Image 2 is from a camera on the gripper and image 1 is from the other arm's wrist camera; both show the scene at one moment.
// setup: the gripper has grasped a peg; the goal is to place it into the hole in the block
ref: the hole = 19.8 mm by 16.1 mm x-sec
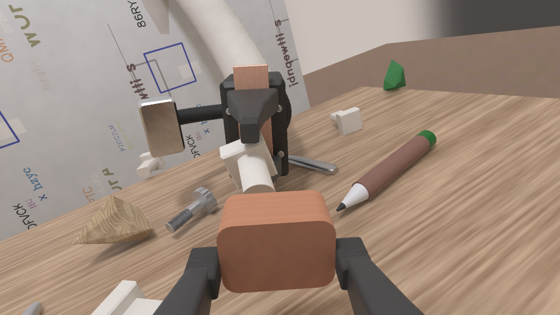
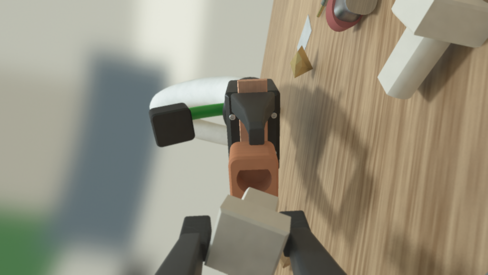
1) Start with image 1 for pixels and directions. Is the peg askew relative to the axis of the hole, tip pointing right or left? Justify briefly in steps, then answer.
Tip at (258, 198)
30 mm back along its center line: (249, 163)
If it were straight, that would be at (259, 172)
The difference has a component of 9.7 px left
At about 1.8 px/mm, that's 9.7 / 1.8 = 5.4 mm
Its tail end leans asin(5.4 / 30) = 10° that way, so its tip points right
So: right
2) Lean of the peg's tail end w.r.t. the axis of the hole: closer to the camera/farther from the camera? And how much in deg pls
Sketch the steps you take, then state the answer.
Tip at (258, 198)
30 mm back along its center line: (249, 163)
If it were straight, that would be at (259, 172)
The difference has a component of 9.3 px closer to the camera
At about 1.64 px/mm, that's 9.3 / 1.64 = 5.7 mm
Its tail end leans asin(5.7 / 30) = 11° that way, so its tip points farther from the camera
So: closer, 11°
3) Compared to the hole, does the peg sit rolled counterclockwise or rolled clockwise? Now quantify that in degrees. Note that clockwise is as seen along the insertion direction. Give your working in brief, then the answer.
Across its tip, its midline runs from (245, 204) to (271, 193)
Matched to the hole, that would run from (244, 201) to (272, 196)
So it's rolled about 17° clockwise
So: clockwise, 17°
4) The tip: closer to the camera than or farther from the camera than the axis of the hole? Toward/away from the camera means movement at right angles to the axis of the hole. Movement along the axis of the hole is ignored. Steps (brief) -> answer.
Image 1: tip at (258, 198), hole at (261, 222)
Image 2: tip at (260, 201), hole at (254, 179)
Let g be the gap along the axis, d the offset away from image 1's camera, and s the offset to the right in image 1
s ≈ -1.7 mm
In image 1 it looks 11.0 mm out along the axis: 0.56 g - 0.83 d - 0.01 s = 11.0
In image 2 it looks 2.4 mm across the axis (right is positive): 1.0 d + 0.05 s = 2.4
Solving: g = 23.3 mm, d = 2.5 mm
So: farther
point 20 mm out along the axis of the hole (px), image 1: (262, 197)
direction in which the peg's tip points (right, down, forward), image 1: [0.22, 0.54, -0.81]
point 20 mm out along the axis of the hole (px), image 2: (255, 200)
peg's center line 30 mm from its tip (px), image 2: (248, 236)
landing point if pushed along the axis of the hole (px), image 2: (258, 176)
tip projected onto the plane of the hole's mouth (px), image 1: (257, 227)
